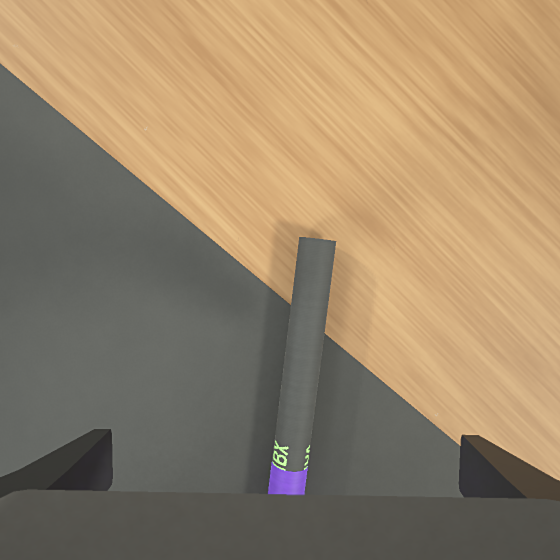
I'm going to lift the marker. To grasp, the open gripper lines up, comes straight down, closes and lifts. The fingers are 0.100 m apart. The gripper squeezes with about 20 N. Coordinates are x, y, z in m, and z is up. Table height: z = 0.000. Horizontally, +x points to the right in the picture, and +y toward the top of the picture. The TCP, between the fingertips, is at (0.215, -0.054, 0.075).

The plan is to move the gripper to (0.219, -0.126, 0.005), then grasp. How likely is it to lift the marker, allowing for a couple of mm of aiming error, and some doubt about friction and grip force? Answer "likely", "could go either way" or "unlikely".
likely
